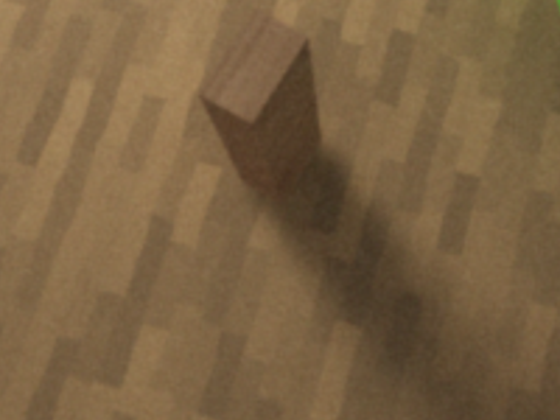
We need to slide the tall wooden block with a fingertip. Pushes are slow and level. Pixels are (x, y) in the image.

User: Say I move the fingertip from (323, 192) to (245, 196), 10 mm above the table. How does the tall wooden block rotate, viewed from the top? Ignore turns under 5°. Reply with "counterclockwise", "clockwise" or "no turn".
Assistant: clockwise
